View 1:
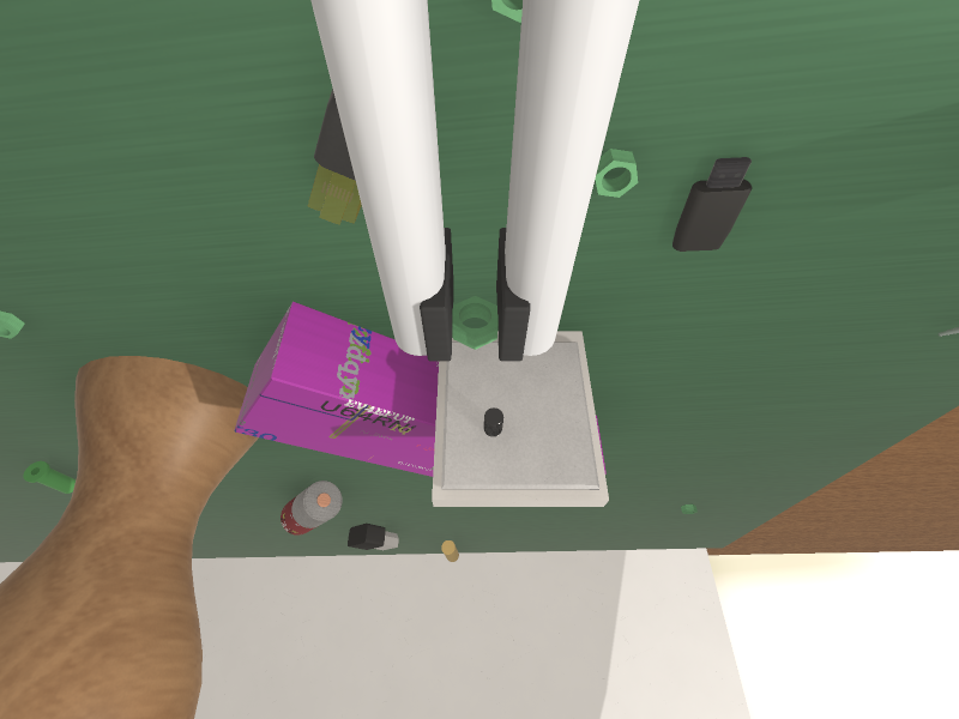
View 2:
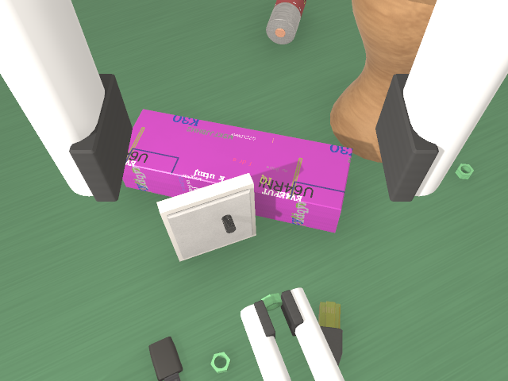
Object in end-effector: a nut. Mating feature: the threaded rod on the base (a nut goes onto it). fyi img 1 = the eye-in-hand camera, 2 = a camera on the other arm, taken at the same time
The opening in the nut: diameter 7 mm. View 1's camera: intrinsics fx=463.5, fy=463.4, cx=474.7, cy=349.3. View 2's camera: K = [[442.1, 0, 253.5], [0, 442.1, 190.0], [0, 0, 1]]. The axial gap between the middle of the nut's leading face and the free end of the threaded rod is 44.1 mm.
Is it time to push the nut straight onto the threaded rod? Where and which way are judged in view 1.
Not yet. Move the nut 6 mm right and 1 mm to the far side. Then slide it straight on.
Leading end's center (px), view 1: (475, 329)
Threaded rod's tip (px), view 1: (494, 416)
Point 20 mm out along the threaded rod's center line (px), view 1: (496, 382)
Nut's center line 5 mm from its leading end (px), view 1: (475, 315)
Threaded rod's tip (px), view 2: (231, 230)
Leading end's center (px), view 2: (269, 297)
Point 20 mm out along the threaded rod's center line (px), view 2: (243, 261)
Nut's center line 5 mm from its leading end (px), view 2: (273, 306)
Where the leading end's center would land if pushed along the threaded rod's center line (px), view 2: (241, 226)
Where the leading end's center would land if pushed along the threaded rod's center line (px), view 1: (474, 417)
